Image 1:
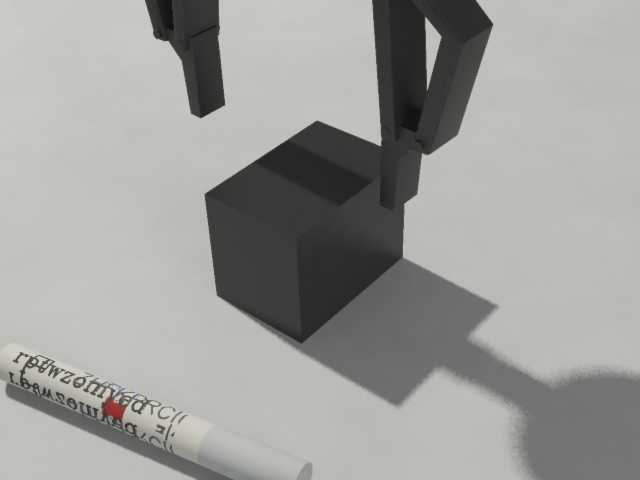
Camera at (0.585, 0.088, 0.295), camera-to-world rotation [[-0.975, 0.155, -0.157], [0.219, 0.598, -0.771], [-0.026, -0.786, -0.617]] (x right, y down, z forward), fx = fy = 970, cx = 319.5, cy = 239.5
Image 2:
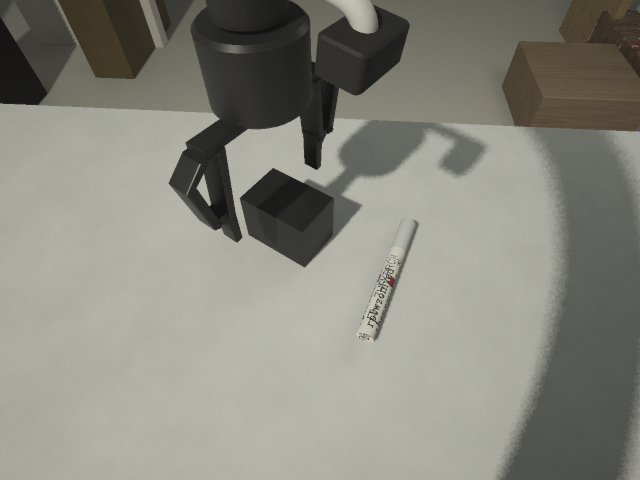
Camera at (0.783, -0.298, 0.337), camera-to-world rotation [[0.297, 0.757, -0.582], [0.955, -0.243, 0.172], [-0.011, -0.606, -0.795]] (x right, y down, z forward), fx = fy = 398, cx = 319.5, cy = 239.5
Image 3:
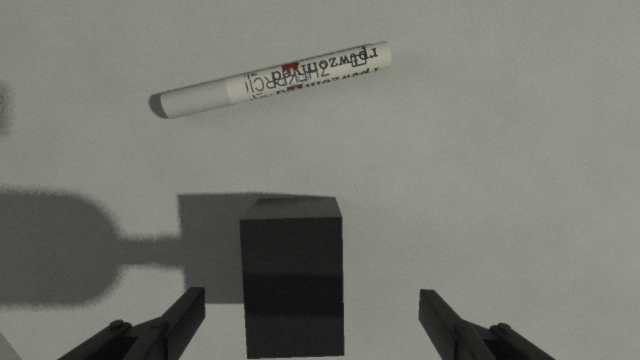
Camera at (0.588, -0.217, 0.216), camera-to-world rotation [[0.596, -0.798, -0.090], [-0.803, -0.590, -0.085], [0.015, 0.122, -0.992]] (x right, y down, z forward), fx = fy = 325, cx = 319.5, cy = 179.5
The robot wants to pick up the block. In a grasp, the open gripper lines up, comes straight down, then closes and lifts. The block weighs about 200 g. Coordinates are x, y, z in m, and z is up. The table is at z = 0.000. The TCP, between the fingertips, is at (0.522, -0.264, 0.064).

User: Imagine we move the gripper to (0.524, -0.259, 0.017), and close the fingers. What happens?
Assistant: It's held firmly, and lifts cleanly.

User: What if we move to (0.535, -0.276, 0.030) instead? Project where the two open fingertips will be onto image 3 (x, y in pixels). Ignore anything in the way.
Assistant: (252, 269) and (429, 271)

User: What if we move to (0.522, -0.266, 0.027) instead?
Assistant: (228, 274) and (402, 276)
